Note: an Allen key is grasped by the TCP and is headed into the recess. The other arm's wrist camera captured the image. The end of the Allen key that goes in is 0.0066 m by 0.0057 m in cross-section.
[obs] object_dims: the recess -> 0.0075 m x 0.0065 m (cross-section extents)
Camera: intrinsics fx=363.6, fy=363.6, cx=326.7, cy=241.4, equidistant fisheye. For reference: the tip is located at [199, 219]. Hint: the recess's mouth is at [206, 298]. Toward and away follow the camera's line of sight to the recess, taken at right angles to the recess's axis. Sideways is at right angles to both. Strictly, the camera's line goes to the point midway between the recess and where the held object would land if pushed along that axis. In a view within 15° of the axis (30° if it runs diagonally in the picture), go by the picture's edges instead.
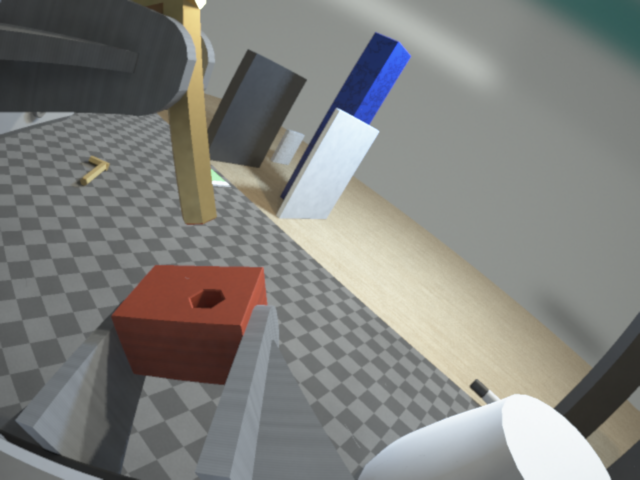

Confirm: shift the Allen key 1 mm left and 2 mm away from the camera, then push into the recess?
Yes. It's already straight, so go ahead.

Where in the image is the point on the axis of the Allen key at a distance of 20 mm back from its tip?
[185, 104]

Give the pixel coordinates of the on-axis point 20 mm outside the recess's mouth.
[190, 202]

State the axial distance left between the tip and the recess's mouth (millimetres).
17 mm

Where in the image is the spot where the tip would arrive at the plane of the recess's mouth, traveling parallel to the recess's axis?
[214, 302]

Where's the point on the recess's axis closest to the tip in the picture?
[192, 216]

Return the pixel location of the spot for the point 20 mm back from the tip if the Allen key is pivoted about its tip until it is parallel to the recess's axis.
[187, 104]
